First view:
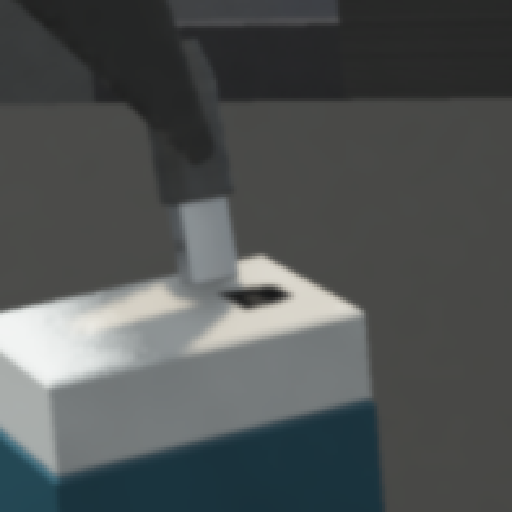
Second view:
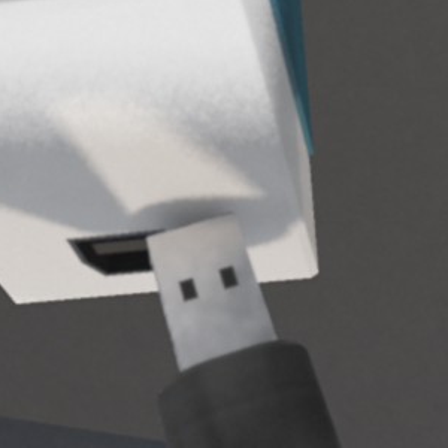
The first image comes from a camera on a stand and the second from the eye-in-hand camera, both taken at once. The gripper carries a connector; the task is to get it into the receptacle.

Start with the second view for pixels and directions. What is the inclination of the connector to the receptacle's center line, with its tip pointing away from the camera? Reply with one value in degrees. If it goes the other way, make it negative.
2

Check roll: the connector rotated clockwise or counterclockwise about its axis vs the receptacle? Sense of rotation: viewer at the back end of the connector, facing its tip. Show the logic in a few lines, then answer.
Across its tip, its midline runs from x=149, y=254 to x=234, y=229
Matched to the receptacle, that would run from x=150, y=257 to x=233, y=225
So it's rolled about 9° clockwise
Final answer: Clockwise

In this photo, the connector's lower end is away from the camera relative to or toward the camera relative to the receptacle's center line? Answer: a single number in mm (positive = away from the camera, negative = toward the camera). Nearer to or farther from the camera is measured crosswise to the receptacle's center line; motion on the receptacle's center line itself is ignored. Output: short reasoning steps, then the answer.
The second view: tip at x=191, y=241, receptacle at x=126, y=254
The first view: tip at x=211, y=280, receptacle at x=258, y=296
Let g be the gap along the axis, d the offset away from the second view's camera, and s the offset to the right in the second view
s ≈ 6.0 mm
In the second view it looks -1.2 mm out along the axis: 0.91 g + 0.41 d - 0.01 s = -1.2
In the first view it looks -6.7 mm across the axis (right is positive): 0.98 d - 0.19 s = -6.7
Solving: g = 1.3 mm, d = -5.7 mm
Final answer: -5.7

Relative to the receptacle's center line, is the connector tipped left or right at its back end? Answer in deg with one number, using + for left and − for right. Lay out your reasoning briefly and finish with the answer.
Tip at x=191, y=241
10 mm back along its center line: x=224, y=350
If it were straight, that would be at x=191, y=356
The difference has a component of 33.1 px right
At about 11.92 px/mm, that's 33.1 / 11.92 = 2.8 mm
Its back end leans asin(2.8 / 10) = 16° that way, so its tip points left
Final answer: -16

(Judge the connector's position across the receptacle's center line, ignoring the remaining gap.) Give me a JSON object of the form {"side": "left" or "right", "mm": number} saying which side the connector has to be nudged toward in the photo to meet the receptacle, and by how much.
{"side": "left", "mm": 6.0}

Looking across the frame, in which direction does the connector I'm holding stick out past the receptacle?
To the right.
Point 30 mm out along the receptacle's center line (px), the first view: x=241, y=95
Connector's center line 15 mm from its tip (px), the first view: x=193, y=179
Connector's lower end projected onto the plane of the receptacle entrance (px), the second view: x=192, y=228
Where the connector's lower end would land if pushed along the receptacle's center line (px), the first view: x=211, y=289

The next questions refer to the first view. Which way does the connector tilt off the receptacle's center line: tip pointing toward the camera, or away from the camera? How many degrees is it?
Toward, 15 deg

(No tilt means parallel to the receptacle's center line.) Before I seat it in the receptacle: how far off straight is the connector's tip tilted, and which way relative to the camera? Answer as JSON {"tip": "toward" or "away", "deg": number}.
{"tip": "toward", "deg": 15}
